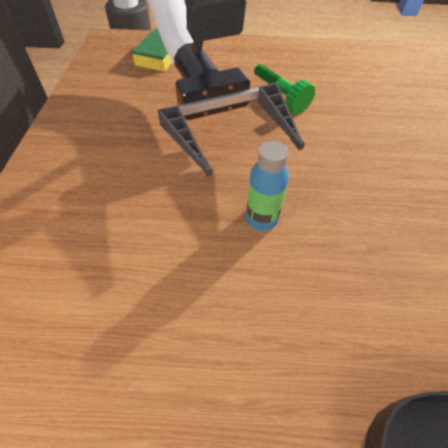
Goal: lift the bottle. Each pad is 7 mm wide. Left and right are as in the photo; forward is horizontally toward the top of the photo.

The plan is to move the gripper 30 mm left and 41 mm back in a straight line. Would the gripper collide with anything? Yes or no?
Yes
